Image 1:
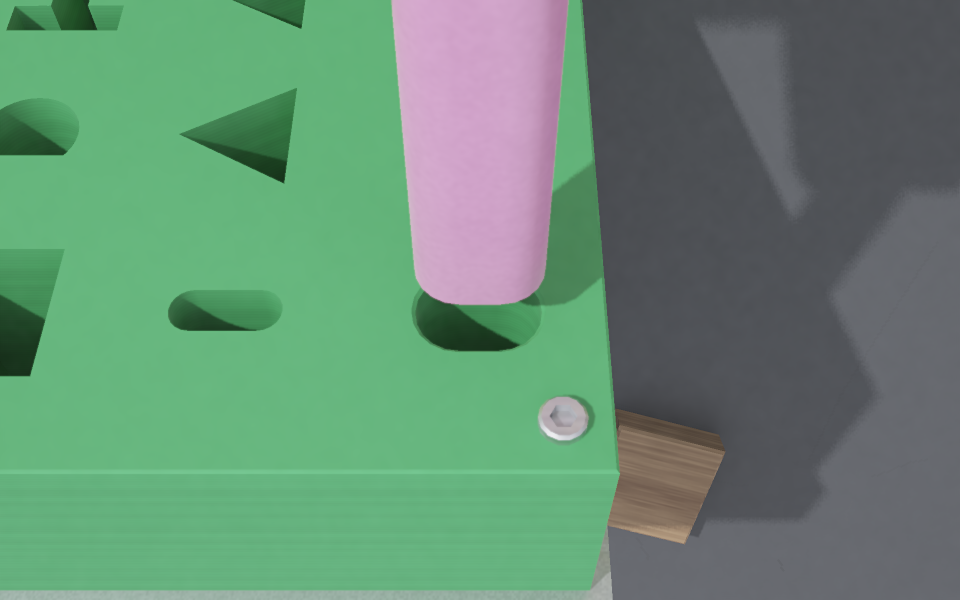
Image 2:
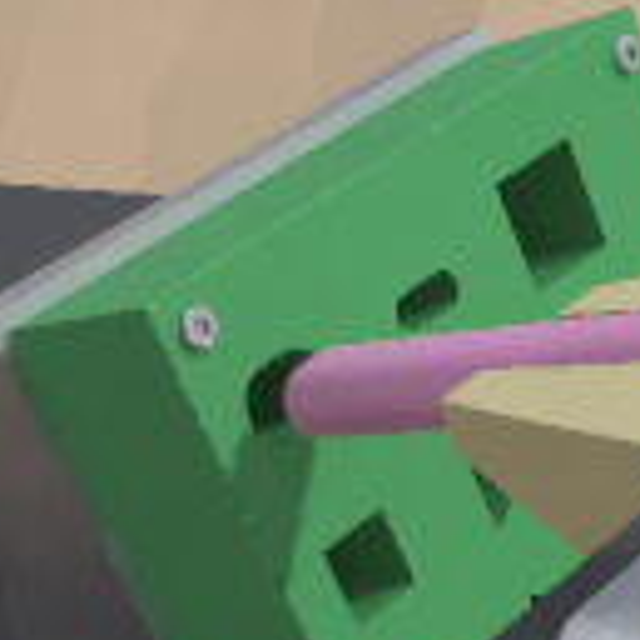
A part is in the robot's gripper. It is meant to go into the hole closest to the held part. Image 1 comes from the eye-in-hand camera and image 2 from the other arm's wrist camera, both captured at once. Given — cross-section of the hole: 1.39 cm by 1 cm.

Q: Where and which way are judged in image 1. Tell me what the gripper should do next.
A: It's lined up and straight, so guide it straight in.
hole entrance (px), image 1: [478, 310]
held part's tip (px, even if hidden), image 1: [479, 268]
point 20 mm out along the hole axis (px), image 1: [478, 192]
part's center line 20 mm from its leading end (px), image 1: [479, 134]
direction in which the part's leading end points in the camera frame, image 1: [0.00, 0.56, 0.83]
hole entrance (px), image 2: [289, 396]
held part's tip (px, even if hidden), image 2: [323, 393]
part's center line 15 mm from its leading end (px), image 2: [396, 387]
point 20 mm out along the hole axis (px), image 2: [383, 387]
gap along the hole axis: 8 mm
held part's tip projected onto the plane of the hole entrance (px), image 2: [288, 396]
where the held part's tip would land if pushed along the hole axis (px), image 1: [480, 310]
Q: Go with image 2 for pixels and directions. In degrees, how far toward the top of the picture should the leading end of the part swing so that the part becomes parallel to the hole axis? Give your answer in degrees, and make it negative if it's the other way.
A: 0
